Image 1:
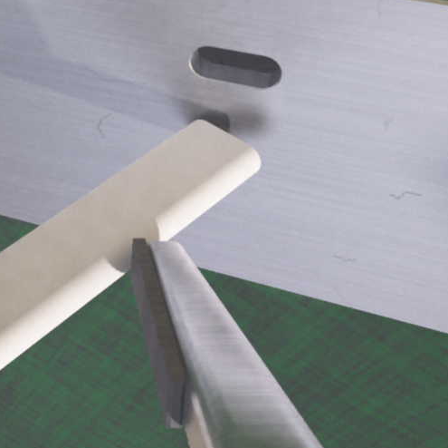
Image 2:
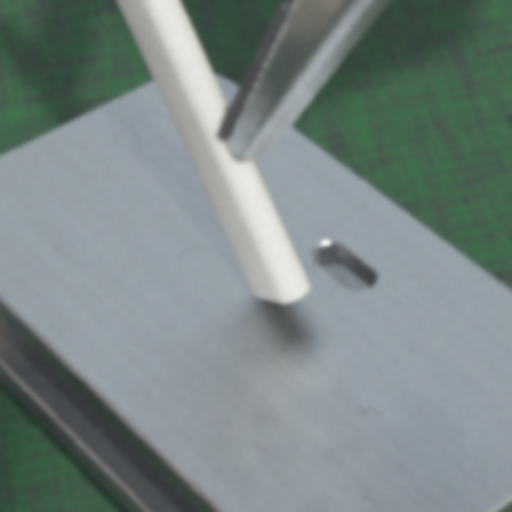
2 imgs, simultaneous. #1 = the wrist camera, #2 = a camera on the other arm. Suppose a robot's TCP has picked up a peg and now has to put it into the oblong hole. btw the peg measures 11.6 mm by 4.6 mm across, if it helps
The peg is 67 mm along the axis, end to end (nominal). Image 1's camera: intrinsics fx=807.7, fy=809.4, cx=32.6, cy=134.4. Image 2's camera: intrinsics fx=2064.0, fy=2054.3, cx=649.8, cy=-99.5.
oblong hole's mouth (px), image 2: (344, 265)
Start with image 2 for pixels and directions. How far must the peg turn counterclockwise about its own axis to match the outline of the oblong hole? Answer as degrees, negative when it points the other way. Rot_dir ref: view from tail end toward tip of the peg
0
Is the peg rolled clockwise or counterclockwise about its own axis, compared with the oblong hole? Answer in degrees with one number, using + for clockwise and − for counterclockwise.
0
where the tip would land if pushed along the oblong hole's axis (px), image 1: (228, 134)
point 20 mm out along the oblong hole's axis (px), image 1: (202, 154)
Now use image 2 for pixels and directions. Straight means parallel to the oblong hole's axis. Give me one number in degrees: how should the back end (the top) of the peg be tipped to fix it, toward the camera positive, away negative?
+21°
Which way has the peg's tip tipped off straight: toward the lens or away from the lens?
Toward the lens, by 21°.
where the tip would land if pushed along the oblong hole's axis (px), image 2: (284, 305)
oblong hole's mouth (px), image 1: (234, 68)
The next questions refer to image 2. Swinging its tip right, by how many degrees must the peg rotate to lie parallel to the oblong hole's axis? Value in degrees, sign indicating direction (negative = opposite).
-16
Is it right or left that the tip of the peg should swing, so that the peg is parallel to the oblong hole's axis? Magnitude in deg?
16° left
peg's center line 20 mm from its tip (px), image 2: (222, 162)
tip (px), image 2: (282, 290)
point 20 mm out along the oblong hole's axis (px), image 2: (331, 154)
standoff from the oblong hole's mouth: 2.7 mm
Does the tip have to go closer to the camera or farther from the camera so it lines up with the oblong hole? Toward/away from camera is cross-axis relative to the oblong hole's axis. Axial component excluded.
farther
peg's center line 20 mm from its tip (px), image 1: (125, 217)
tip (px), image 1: (224, 145)
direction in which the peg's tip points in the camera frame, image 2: [0.35, 0.91, 0.24]
